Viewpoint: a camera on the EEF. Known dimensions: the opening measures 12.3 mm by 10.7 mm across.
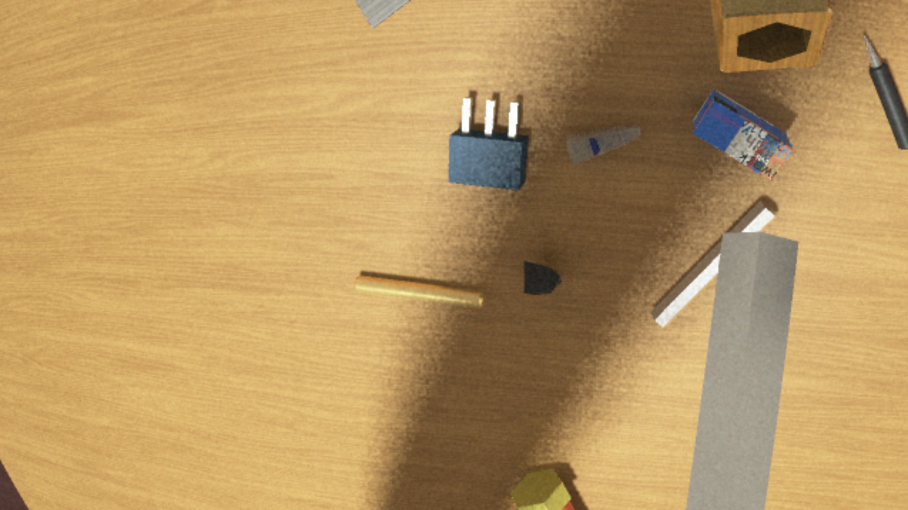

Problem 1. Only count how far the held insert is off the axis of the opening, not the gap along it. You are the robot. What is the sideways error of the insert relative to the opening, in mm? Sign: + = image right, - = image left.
-5.9 mm

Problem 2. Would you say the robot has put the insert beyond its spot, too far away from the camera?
Yes

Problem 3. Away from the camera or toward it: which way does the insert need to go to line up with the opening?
toward

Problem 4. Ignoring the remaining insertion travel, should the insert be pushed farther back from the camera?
No.

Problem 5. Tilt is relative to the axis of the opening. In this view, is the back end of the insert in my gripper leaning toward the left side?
Yes

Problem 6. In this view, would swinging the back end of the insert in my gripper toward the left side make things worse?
Yes
